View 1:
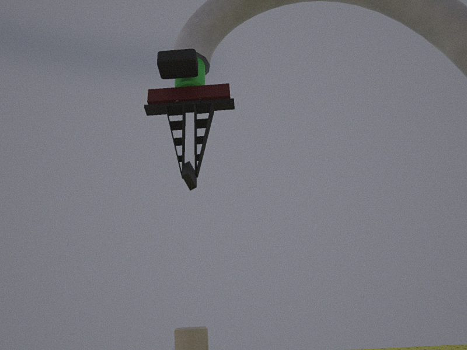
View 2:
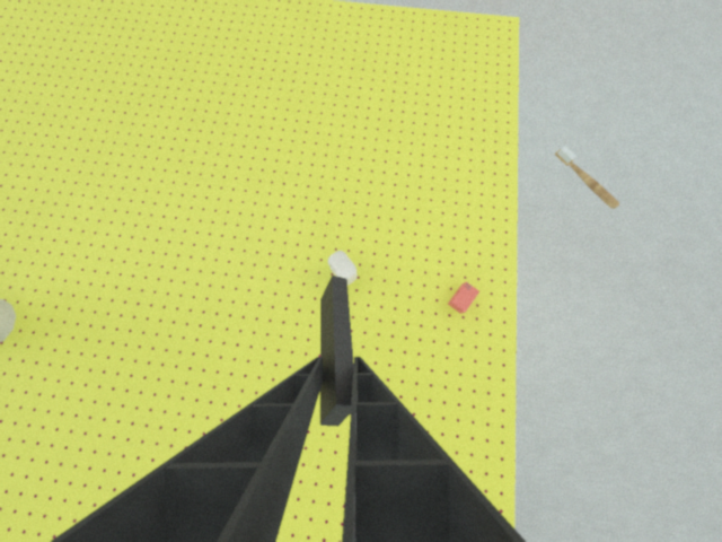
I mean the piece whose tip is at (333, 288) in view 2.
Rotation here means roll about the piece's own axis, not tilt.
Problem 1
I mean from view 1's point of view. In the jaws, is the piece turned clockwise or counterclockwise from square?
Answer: counterclockwise
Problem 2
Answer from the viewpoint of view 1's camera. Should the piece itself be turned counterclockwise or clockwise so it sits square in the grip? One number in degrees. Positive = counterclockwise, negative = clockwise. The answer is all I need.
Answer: -23
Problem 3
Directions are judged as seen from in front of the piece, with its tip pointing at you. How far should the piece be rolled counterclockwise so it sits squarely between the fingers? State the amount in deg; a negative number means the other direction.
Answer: -23
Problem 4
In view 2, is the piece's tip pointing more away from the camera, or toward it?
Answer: away
